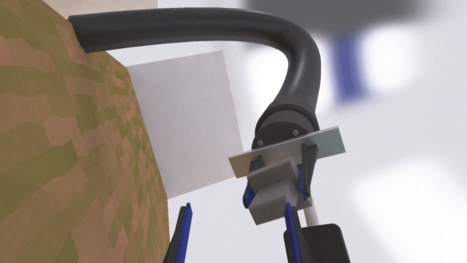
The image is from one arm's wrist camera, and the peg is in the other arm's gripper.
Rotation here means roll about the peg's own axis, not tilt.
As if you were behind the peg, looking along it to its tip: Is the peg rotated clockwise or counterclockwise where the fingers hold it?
clockwise

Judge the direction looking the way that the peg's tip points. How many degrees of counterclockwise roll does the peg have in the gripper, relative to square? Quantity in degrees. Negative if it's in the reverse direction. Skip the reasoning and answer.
-8

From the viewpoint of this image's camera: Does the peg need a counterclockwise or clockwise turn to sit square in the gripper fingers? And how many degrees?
8° clockwise

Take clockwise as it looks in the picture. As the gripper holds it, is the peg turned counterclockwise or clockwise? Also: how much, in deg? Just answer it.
8° counterclockwise
